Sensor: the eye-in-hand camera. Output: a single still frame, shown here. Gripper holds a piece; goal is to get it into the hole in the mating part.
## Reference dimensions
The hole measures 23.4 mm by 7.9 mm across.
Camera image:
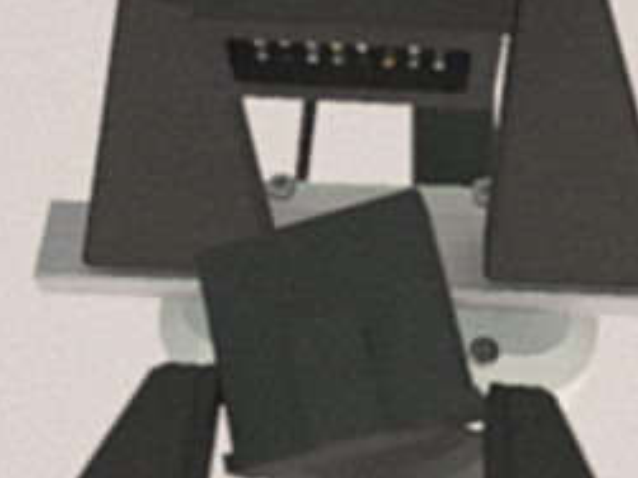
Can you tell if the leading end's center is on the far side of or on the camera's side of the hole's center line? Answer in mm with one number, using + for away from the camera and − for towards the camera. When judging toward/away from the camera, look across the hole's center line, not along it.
+6.4

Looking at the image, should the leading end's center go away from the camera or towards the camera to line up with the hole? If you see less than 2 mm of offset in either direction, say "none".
Towards

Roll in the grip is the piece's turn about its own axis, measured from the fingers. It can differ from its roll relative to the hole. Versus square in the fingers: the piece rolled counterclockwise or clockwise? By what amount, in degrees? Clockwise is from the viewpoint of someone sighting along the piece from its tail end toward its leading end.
15 degrees counterclockwise

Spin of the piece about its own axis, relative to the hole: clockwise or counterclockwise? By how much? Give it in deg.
12 degrees counterclockwise

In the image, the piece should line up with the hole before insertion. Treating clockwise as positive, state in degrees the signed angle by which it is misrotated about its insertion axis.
-12°

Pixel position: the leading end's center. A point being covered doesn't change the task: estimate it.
(313, 230)

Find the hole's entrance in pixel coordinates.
(349, 67)

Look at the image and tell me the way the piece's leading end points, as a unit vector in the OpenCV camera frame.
[-0.22, -0.94, 0.25]

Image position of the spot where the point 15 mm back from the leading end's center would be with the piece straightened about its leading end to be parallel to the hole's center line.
(301, 377)

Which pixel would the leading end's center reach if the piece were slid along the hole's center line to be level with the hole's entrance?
(324, 98)
